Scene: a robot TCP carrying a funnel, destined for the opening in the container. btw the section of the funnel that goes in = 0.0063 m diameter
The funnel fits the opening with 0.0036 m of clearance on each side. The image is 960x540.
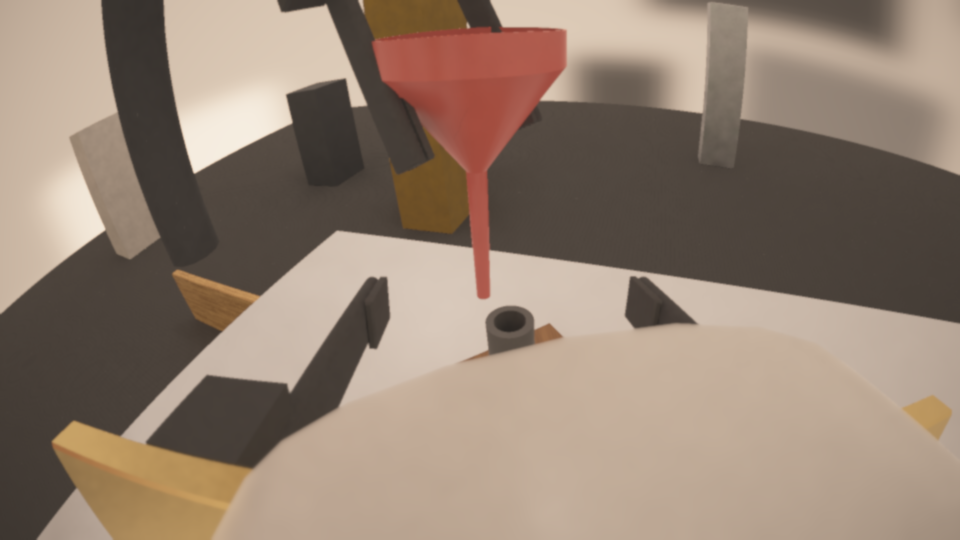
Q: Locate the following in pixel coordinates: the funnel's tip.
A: (483, 295)

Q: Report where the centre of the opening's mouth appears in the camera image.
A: (509, 321)

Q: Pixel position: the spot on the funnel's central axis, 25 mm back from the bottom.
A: (480, 235)

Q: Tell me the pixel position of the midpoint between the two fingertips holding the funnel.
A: (477, 143)

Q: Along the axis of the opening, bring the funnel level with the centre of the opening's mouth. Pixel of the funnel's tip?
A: (488, 338)

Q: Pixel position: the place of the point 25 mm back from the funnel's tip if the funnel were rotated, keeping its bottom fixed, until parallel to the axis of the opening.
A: (477, 235)

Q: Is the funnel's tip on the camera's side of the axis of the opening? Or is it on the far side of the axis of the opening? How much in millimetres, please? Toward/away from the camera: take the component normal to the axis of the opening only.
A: 9.1 mm to the camera's side

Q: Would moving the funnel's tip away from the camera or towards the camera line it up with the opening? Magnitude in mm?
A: 9.1 mm away

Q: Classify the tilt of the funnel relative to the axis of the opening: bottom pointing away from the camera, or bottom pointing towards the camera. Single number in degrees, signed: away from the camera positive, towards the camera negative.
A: 0
